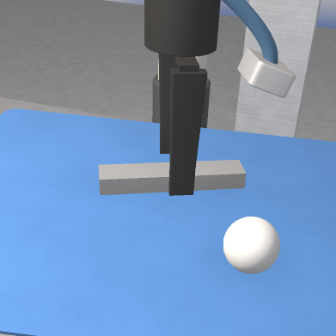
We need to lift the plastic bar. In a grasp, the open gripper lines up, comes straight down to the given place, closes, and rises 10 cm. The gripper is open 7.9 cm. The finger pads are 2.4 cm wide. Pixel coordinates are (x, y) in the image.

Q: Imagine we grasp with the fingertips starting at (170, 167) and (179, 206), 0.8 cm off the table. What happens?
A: It's held firmly, and lifts cleanly.
